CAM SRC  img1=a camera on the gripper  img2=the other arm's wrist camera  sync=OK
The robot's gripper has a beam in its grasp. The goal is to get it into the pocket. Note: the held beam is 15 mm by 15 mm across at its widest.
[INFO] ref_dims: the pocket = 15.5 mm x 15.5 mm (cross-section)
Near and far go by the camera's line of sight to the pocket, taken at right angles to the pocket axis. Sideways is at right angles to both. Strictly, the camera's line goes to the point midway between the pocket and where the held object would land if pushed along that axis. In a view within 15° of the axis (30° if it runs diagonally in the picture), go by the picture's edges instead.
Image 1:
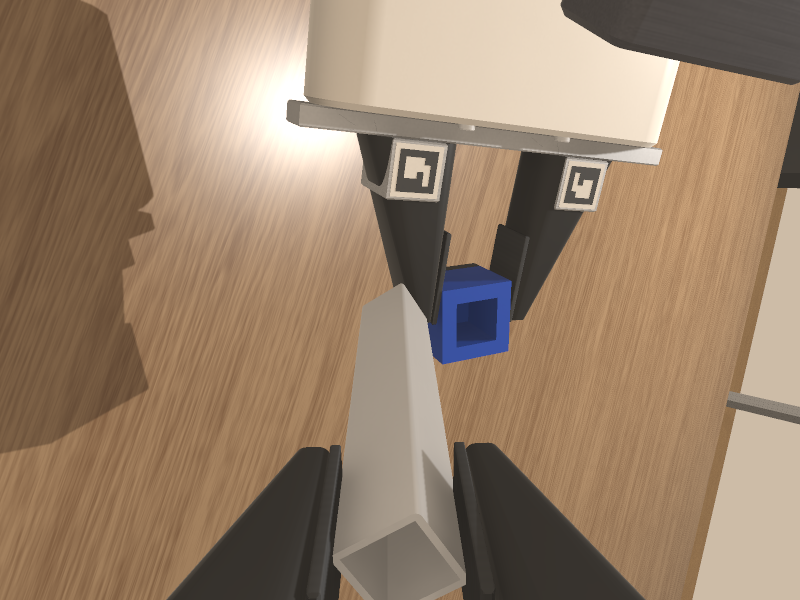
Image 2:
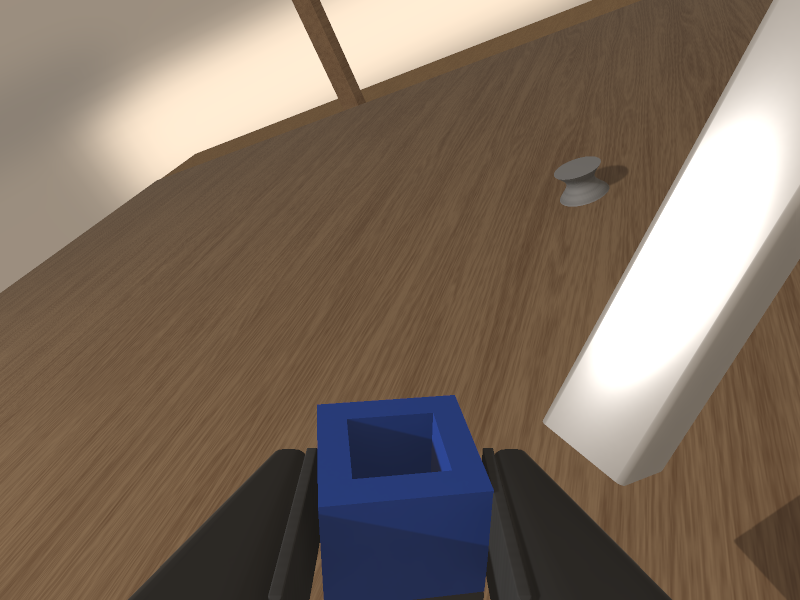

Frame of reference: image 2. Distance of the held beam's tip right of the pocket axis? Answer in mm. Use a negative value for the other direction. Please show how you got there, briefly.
Leading end at x=602, y=445, pocket at x=396, y=443
Gap along the axis ≈ 3.7 mm
Pushed straight in, it lands at x=598, y=464
Its miss has a component of 203.9 px right
Scale that way ≈ 6.28 px/mm
Offset = 203.9 / 6.28 = 32.5 mm
Answer: +32.5

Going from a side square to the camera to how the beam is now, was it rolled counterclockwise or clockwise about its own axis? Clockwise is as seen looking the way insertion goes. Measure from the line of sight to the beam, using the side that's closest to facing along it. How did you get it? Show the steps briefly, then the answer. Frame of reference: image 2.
Across its leading end, its midline runs from x=564, y=416 to x=644, y=478
Square to the camera, that would run from x=559, y=418 to x=648, y=474
So it's rolled about 18° clockwise
Answer: clockwise

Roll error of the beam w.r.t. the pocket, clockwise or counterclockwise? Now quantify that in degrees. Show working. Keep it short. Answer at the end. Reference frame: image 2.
Across its leading end, its midline runs from x=564, y=416 to x=644, y=478
Matched to the pocket, that would run from x=581, y=418 to x=626, y=477
So it's rolled about 31° counterclockwise
Answer: counterclockwise, 31°

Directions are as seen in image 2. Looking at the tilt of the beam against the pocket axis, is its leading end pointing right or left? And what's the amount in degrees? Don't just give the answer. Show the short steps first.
Leading end at x=602, y=445
30 mm back along its center line: x=704, y=273
If it were straight, that would be at x=636, y=264
The difference has a component of 78.7 px right
At about 7.8 px/mm, that's 78.7 / 7.8 = 10.1 mm
Its tail end leans asin(10.1 / 30) = 20° that way, so its leading end points left
Answer: left, 20°

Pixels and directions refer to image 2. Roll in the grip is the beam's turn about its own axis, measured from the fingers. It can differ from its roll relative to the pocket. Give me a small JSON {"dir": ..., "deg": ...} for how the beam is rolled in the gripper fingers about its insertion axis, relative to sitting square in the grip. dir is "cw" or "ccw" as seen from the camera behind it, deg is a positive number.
{"dir": "ccw", "deg": 31}

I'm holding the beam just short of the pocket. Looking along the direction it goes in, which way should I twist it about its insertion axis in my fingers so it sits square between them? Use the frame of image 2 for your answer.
Clockwise

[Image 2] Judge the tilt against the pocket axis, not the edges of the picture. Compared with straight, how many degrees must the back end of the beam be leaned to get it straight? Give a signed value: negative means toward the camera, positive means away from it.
-9°

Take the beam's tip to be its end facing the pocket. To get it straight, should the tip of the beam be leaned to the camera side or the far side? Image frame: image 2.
Lean it 9° to the far side.
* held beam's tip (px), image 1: x=394, y=314
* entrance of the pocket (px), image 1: x=477, y=322
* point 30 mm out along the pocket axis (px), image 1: x=528, y=356
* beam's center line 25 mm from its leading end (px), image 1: x=395, y=348
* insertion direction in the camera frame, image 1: [-0.38, -0.29, 0.88]
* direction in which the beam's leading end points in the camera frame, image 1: [-0.02, -0.34, 0.94]
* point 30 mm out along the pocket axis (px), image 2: x=397, y=274
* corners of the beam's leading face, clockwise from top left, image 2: x=539, y=420, x=587, y=412, x=664, y=470, x=621, y=487
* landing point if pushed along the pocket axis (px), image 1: x=390, y=310

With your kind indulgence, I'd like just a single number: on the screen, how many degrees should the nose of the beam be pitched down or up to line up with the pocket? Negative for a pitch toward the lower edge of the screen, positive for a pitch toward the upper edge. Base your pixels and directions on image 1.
-15°

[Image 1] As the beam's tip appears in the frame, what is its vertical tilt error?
Tip tilted up
